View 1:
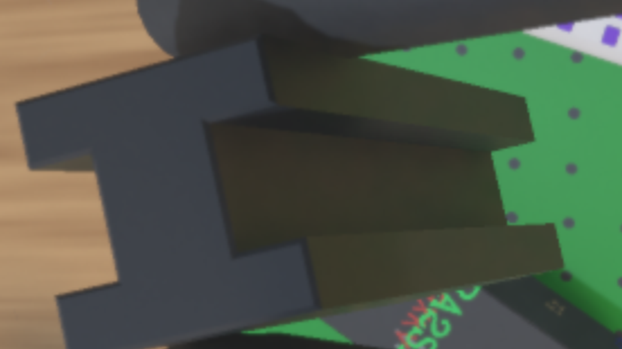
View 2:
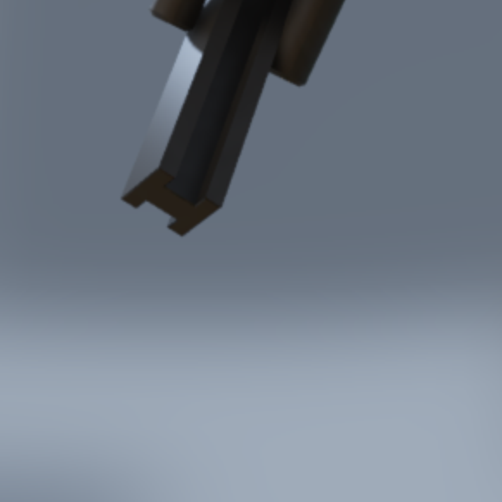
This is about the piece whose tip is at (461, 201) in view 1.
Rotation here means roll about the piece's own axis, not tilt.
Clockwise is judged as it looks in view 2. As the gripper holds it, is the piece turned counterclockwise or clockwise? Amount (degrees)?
Clockwise, 13.0 degrees

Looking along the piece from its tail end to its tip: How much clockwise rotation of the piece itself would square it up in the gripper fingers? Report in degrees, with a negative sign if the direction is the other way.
13.0

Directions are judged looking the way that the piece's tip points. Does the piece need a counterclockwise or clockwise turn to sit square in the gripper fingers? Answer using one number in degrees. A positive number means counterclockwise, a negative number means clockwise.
-13.0

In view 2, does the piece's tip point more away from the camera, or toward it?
Toward

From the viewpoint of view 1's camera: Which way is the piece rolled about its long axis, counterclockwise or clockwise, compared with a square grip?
Counterclockwise
